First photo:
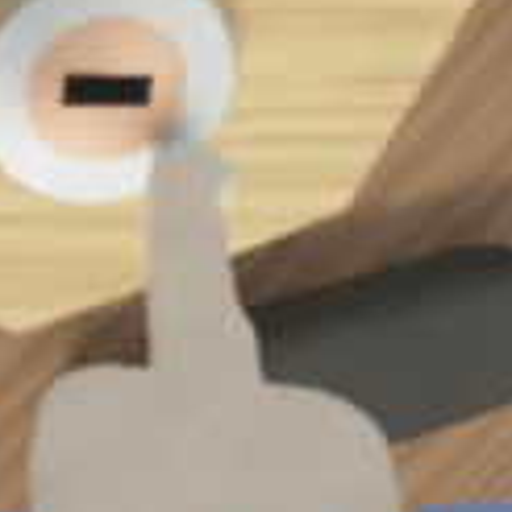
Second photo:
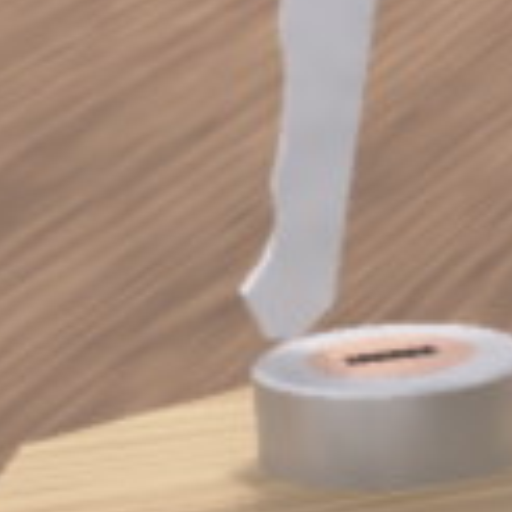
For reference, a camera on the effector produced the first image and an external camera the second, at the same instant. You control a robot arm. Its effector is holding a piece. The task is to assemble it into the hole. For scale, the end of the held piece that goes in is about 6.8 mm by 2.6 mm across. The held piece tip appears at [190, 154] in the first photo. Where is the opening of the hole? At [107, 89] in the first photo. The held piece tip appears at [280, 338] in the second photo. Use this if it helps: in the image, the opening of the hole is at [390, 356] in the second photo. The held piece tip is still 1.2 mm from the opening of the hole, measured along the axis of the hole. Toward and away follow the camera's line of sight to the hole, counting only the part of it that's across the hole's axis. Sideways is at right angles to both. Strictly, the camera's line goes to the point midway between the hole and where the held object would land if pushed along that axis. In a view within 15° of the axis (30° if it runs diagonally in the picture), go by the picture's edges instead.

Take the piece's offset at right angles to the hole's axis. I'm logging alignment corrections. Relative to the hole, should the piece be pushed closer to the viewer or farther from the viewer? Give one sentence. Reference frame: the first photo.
It should be pushed closer to the viewer.

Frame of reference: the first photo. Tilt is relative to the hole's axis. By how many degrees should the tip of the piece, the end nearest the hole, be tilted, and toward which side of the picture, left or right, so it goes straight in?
15° to the left

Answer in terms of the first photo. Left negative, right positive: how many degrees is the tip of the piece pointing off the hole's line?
15°

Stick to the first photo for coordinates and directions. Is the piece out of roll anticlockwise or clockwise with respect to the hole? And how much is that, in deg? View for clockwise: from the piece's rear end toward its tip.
Clockwise, 3 degrees

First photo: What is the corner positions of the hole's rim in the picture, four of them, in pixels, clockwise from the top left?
[64, 72], [154, 73], [149, 106], [59, 106]

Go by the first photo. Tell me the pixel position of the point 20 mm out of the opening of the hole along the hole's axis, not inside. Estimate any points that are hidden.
[183, 223]

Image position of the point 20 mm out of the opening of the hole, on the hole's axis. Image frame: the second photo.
[373, 87]

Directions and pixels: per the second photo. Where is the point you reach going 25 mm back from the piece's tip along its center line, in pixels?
[326, 4]

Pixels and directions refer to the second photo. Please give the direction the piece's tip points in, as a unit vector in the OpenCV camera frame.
[-0.14, 0.98, 0.14]

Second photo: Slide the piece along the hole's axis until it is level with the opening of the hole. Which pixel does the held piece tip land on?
[281, 353]

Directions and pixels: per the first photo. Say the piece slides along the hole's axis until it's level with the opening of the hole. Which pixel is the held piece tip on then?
[186, 147]

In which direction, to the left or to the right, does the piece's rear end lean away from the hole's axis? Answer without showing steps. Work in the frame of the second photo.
Right

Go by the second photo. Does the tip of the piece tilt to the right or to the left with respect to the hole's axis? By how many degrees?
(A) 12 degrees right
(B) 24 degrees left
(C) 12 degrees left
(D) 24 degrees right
C

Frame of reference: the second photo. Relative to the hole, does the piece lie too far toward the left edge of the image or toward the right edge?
It lies too far toward the left edge.

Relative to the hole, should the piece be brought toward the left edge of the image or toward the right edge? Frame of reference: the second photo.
It should be brought toward the right edge.
